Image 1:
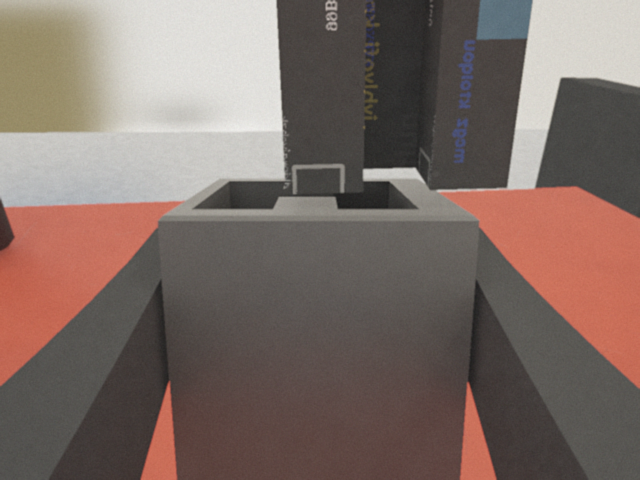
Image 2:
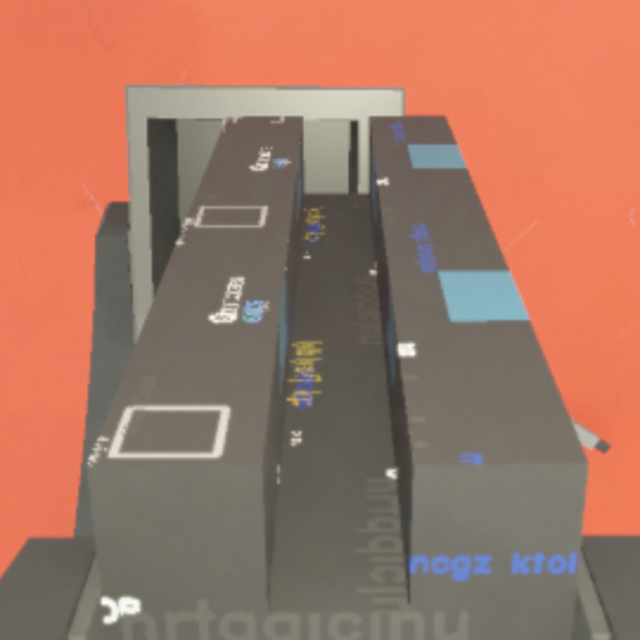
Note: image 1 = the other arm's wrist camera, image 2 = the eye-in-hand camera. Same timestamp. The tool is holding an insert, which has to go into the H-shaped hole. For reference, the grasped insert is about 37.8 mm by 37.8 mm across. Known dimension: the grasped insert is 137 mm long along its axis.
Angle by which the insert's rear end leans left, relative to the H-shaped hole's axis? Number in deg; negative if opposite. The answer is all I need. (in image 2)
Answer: 1
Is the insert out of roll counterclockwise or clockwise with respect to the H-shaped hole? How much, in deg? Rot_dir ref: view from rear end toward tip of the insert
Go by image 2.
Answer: counterclockwise, 1°
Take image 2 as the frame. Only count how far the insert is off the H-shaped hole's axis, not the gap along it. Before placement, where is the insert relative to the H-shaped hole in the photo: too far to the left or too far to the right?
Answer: It's too far to the right.
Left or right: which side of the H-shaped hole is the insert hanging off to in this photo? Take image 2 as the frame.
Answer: right
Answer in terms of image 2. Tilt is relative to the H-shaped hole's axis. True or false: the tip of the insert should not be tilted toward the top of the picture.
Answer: True
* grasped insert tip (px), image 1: (381,160)
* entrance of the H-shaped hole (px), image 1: (307,192)
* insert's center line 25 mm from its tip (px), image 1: (386,28)
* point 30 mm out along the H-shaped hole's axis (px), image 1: (306,36)
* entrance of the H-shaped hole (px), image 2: (254,227)
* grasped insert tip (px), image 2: (336,224)
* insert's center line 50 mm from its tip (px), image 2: (337,317)
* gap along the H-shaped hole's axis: 6.3 mm
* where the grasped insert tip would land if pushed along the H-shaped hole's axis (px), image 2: (335,222)
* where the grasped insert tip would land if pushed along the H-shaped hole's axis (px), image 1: (381,191)
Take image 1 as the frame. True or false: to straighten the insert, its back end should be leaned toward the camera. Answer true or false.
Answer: false
